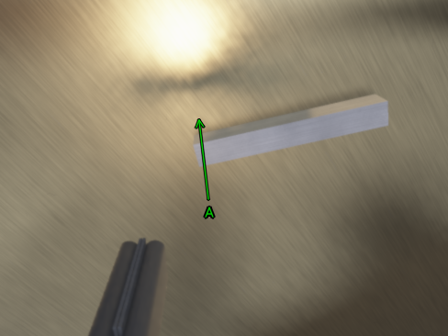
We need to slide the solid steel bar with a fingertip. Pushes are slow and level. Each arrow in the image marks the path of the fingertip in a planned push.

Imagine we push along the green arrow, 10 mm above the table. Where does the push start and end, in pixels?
From (208, 199) to (199, 119)

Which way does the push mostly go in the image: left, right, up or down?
up

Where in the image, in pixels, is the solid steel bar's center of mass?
(287, 130)

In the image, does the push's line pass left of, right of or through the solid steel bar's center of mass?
Left of it

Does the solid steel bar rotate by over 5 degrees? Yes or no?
Yes
